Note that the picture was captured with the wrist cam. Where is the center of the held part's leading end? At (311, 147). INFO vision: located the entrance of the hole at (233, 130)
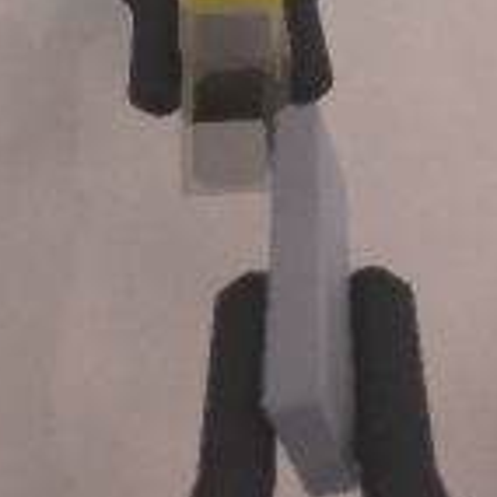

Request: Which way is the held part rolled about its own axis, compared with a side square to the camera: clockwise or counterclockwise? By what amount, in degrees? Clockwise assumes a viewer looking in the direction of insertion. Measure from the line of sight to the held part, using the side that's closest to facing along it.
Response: 14° counterclockwise
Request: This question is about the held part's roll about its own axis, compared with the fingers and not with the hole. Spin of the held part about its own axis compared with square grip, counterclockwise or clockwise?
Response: counterclockwise
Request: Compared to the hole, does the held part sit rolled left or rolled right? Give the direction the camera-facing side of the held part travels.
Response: left
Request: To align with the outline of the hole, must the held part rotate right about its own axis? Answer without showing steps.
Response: yes
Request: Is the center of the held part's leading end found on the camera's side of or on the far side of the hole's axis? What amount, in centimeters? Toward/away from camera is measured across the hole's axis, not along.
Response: 0.10 cm to the far side
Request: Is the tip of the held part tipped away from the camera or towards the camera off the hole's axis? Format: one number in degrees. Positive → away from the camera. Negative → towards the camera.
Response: 1
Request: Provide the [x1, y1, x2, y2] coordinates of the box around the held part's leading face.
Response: [280, 103, 341, 189]
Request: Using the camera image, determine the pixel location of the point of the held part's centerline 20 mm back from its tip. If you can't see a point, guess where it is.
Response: (313, 302)
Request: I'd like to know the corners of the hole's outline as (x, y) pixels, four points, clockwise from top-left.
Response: (194, 71), (279, 67), (269, 183), (191, 189)
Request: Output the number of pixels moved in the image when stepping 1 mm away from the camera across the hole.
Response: 5.4
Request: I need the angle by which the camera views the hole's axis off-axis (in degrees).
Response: 48
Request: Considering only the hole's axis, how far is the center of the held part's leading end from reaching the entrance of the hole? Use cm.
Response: 0.39 cm
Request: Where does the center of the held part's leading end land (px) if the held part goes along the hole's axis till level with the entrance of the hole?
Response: (307, 124)
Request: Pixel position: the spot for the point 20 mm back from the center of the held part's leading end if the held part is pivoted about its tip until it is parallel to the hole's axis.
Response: (335, 301)
